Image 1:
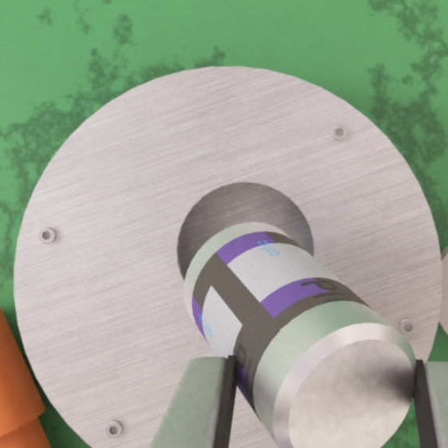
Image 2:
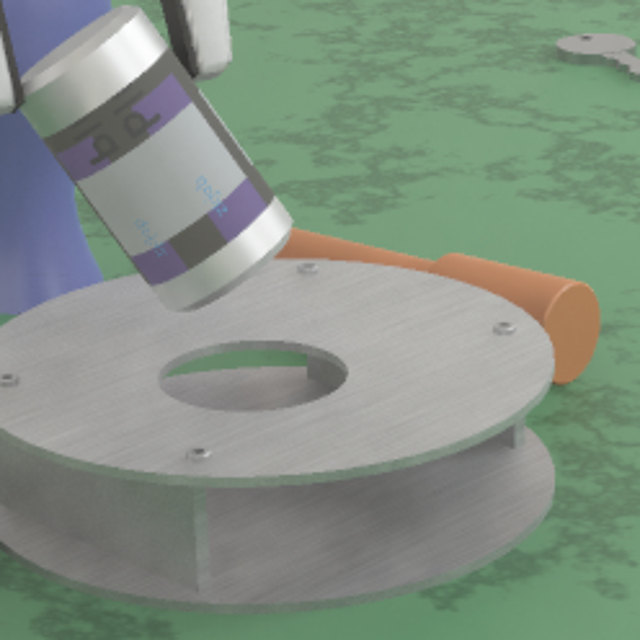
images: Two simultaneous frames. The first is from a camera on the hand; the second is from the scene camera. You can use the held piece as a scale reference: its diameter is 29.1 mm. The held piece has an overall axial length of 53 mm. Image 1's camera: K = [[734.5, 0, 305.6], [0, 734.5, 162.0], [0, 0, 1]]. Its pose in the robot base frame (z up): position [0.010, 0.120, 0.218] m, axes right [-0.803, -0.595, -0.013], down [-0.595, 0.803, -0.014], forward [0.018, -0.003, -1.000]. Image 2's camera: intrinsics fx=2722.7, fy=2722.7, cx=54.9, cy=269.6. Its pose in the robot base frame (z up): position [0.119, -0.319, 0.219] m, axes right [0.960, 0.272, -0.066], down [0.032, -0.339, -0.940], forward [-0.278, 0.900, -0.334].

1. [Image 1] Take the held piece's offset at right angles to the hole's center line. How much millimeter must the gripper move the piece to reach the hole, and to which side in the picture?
0.9 mm to the left
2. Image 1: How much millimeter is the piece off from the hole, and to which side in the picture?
0.9 mm to the right
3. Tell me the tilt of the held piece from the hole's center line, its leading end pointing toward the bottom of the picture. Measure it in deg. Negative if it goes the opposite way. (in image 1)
-17
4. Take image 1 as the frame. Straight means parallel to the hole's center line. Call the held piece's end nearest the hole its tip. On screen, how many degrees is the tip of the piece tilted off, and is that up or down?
17°, up
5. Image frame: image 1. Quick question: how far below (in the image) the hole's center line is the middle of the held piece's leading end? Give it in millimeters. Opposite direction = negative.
4.1
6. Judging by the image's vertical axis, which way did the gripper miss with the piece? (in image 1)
Down
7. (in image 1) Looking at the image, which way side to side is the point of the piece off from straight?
Left
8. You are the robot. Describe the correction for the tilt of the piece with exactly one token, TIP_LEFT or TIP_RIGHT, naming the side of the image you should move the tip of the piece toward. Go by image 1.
TIP_RIGHT
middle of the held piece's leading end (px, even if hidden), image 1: [241, 277]
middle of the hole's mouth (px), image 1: [245, 250]
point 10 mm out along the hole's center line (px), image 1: [241, 255]
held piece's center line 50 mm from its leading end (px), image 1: [346, 395]
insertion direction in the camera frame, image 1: [0.01, 0.01, 1.00]
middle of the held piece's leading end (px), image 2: [234, 272]
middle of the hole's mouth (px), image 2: [252, 374]
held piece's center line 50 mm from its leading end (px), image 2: [78, 57]
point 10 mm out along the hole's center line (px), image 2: [250, 325]
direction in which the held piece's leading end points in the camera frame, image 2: [0.59, 0.79, 0.16]
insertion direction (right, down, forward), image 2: [0.07, 0.94, 0.33]
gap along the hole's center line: 19.5 mm
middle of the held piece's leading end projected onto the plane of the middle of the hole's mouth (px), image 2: [239, 368]
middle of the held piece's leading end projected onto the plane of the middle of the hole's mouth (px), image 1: [248, 266]
